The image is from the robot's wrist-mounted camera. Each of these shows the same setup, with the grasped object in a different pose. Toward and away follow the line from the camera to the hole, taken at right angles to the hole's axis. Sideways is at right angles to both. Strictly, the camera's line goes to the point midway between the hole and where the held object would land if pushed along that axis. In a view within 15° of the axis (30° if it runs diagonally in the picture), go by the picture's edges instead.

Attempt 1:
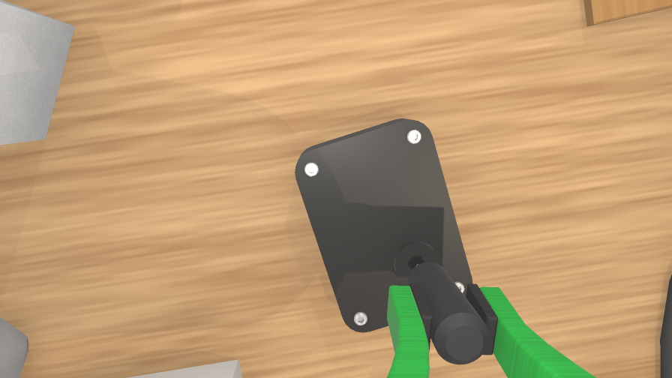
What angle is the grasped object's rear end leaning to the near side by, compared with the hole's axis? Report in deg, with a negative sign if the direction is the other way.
0
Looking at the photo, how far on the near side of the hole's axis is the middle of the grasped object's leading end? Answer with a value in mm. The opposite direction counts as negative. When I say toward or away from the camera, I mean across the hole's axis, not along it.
0
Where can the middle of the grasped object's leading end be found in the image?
(417, 265)
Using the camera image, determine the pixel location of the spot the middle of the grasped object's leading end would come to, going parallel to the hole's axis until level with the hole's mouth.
(417, 265)
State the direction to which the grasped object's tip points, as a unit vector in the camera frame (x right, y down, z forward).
[-0.03, -0.17, 0.98]
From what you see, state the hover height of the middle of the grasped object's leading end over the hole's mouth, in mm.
0 mm

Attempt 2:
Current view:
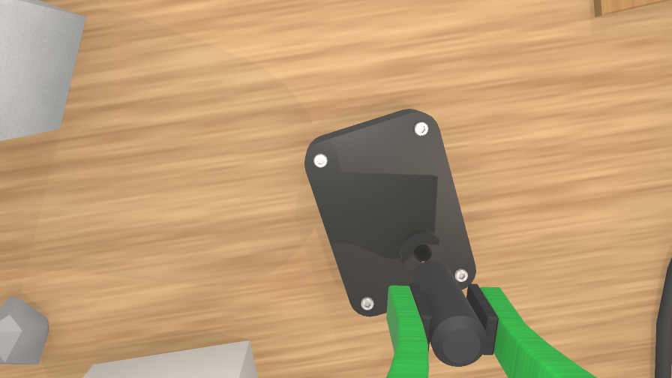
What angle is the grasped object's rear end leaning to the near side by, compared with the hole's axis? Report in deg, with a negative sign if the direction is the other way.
2
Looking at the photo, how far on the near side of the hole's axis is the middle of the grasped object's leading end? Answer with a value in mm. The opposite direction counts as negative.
0
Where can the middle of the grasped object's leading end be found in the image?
(423, 262)
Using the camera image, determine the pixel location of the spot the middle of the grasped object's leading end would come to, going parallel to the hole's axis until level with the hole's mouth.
(419, 255)
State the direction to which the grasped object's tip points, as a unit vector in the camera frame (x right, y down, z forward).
[0.01, -0.21, 0.98]
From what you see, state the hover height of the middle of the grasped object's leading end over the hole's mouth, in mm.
6 mm

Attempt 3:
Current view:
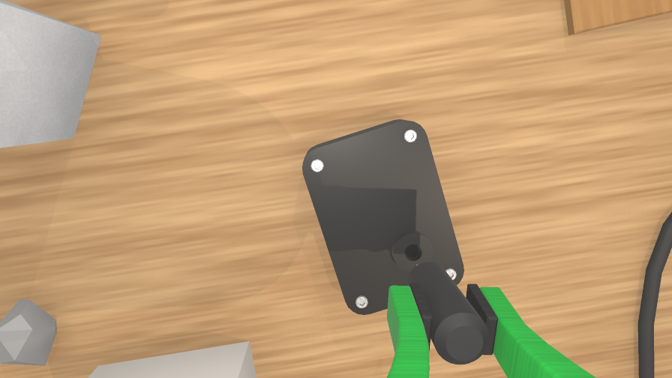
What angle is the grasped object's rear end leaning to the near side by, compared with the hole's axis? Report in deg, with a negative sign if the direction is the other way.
0
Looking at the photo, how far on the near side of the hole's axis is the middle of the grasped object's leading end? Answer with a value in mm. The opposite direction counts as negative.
1
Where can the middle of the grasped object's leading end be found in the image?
(417, 265)
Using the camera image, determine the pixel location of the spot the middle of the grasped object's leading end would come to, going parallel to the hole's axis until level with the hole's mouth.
(408, 250)
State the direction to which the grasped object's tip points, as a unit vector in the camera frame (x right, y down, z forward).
[-0.03, -0.17, 0.98]
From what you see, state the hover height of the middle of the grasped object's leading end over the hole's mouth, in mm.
15 mm

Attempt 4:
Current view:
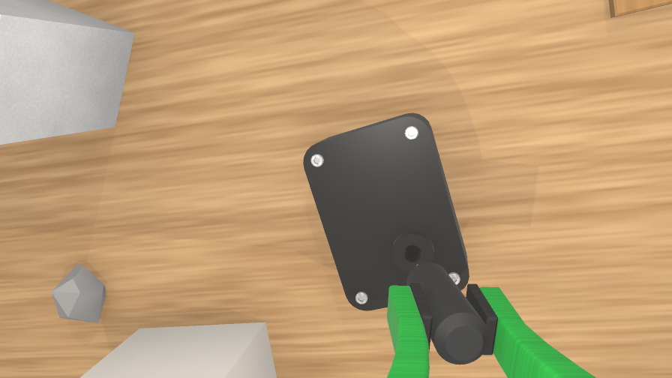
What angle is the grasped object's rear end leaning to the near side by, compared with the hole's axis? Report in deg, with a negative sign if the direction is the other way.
5
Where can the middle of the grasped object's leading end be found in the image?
(417, 265)
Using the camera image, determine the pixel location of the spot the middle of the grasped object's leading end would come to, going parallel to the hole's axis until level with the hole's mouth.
(419, 254)
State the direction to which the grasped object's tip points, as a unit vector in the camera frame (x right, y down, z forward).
[-0.03, -0.17, 0.98]
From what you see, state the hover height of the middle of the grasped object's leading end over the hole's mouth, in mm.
10 mm

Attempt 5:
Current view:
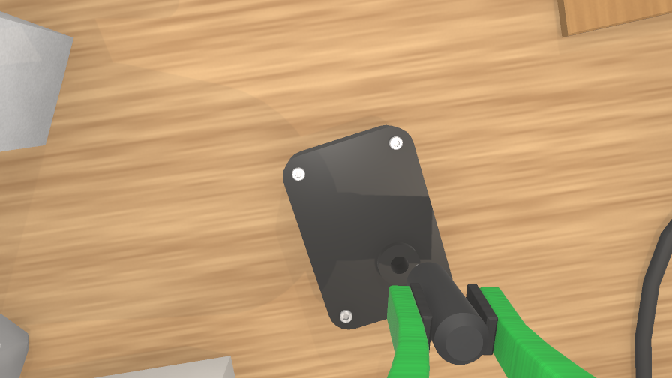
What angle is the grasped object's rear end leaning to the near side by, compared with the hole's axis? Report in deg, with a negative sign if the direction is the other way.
0
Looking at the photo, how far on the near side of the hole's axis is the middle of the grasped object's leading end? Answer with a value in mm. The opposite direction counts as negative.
0
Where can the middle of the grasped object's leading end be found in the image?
(417, 265)
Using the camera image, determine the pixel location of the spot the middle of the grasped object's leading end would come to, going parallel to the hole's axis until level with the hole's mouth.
(412, 257)
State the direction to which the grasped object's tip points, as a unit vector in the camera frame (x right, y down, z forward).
[-0.03, -0.17, 0.98]
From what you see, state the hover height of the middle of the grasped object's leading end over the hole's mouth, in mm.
8 mm
